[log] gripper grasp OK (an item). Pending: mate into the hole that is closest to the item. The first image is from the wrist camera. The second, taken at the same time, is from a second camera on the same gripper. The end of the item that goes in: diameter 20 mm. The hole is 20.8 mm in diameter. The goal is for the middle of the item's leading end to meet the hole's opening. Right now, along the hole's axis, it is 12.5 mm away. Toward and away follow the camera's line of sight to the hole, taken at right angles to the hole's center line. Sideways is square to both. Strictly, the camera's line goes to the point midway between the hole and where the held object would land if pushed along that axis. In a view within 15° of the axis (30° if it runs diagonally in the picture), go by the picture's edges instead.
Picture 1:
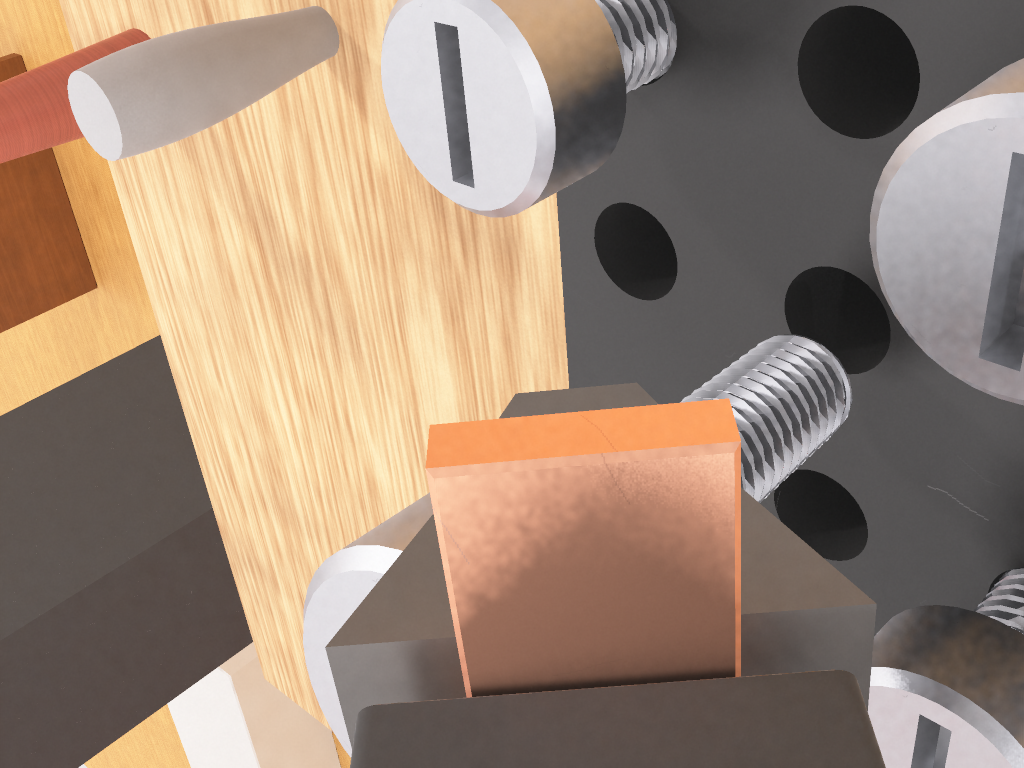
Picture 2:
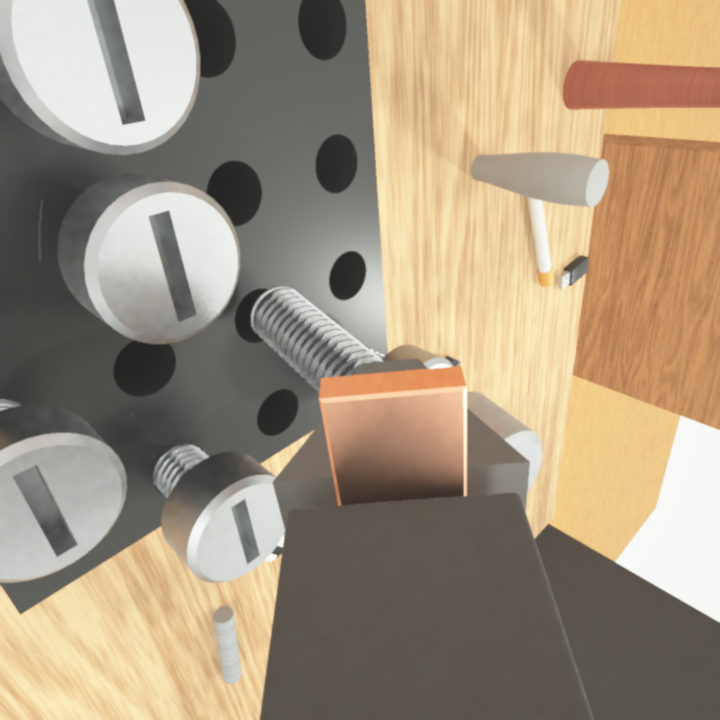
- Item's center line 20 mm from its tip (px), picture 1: (744, 431)

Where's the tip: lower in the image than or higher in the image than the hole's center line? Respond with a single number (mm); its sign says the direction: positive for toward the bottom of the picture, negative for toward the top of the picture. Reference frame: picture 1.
4.6
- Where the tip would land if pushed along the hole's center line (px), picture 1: (837, 353)

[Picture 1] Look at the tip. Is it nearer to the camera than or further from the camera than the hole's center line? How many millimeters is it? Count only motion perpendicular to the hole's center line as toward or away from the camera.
Further, 4.6 mm
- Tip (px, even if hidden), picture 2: (274, 310)
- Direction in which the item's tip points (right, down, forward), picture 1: [0.60, -0.36, 0.71]
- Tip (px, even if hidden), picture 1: (799, 386)
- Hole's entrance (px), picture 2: (259, 315)
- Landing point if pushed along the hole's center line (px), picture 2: (253, 300)
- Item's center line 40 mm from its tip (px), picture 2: (343, 370)
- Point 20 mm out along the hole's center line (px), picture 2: (292, 332)
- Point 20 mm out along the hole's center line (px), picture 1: (771, 372)
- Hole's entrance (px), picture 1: (835, 321)

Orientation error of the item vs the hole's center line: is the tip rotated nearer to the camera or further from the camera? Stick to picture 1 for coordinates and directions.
Further

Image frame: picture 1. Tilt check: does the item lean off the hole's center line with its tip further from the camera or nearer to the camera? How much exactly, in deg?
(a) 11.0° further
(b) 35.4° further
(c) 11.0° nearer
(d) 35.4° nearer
a

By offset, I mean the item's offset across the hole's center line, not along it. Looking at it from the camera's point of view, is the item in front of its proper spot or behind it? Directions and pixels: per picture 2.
front

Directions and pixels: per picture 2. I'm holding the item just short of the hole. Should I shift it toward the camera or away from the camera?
I should shift it away from the camera.
